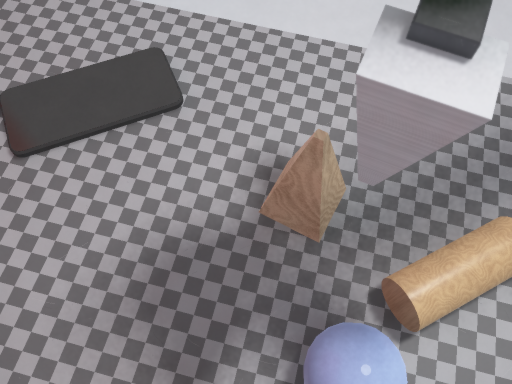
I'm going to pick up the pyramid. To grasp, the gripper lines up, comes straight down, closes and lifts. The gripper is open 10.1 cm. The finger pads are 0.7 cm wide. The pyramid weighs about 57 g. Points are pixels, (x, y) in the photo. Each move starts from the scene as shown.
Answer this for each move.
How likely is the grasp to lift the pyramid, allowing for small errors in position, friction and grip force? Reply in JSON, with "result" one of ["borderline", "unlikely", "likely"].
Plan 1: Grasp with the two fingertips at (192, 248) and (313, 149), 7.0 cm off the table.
{"result": "unlikely"}
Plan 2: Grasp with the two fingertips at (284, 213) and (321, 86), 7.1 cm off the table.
{"result": "borderline"}
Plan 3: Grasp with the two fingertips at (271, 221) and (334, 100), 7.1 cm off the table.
{"result": "likely"}
